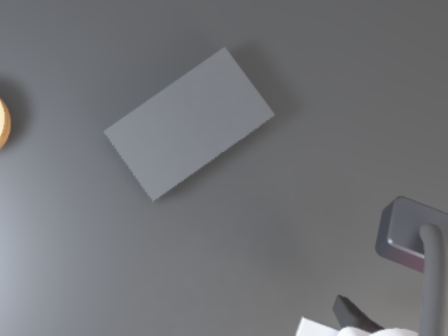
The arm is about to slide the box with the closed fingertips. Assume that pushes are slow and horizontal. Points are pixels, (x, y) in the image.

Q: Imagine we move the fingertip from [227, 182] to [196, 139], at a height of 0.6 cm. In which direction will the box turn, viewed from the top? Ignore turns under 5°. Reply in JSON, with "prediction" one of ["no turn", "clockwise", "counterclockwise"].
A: {"prediction": "no turn"}
